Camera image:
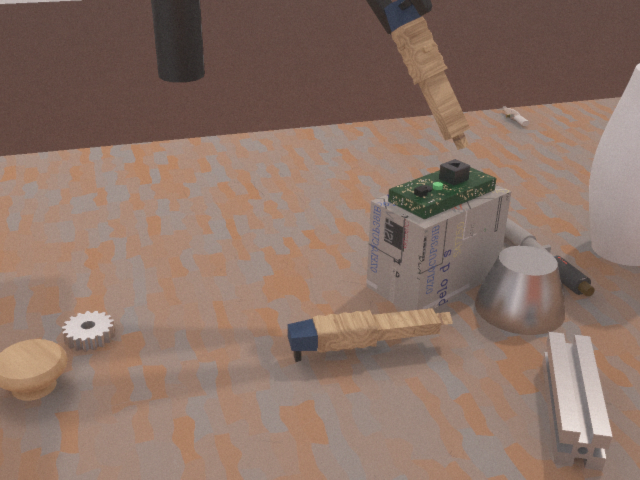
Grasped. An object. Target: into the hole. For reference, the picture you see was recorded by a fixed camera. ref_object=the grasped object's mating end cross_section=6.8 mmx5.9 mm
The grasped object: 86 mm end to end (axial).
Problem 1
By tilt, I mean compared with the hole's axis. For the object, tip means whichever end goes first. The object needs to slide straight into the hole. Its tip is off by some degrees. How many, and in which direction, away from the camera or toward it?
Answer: 16.0 degrees, toward the camera.
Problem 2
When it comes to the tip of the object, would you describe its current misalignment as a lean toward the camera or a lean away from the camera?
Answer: Toward
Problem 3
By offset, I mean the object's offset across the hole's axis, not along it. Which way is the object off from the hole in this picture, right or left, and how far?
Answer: Right, 3.5 mm
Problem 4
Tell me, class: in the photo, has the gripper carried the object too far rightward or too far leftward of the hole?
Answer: It has carried it too far rightward.
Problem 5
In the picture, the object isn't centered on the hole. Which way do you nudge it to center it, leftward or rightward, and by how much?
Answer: Leftward, 3.5 mm
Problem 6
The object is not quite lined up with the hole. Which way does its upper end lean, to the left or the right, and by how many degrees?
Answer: To the left, 30.9°
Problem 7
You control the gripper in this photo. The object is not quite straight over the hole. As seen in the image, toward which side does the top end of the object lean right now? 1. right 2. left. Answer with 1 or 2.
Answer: 2
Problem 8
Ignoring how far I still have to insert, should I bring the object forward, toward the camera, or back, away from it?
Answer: I should bring it back.
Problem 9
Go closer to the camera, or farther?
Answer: Farther.
